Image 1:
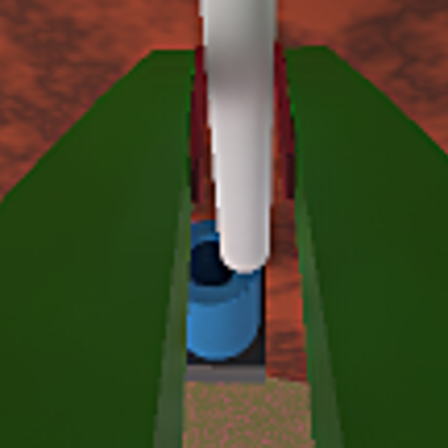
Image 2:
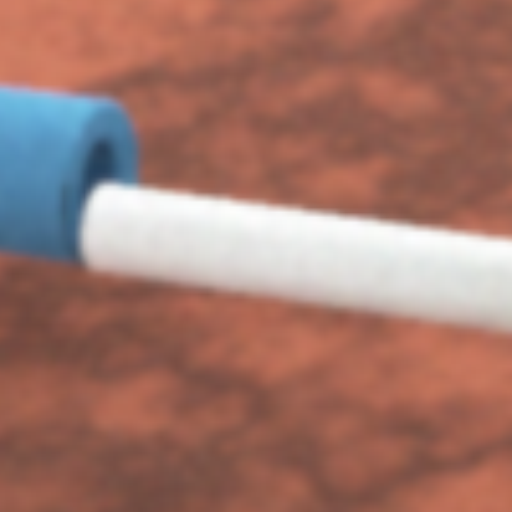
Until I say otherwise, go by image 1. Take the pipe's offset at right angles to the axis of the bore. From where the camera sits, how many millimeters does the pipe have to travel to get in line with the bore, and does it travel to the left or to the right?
6.7 mm, to the left
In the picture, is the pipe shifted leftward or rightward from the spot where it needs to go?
It's shifted rightward.
